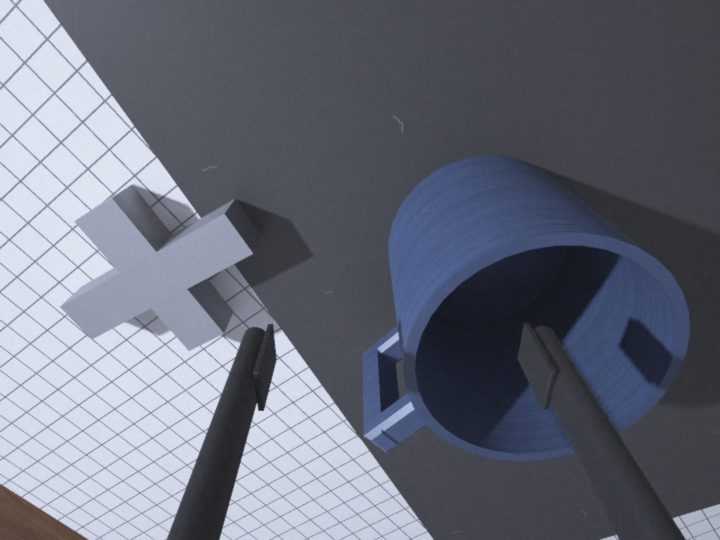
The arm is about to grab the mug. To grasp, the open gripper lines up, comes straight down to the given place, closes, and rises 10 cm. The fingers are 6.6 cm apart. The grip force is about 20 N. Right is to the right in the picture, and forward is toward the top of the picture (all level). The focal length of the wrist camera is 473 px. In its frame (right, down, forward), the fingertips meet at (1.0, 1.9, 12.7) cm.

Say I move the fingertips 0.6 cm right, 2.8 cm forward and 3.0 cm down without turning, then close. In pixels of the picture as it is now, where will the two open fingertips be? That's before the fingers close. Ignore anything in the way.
(304, 204) and (526, 203)

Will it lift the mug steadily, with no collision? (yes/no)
no

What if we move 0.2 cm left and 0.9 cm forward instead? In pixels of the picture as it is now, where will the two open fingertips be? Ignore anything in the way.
(265, 313) and (518, 312)
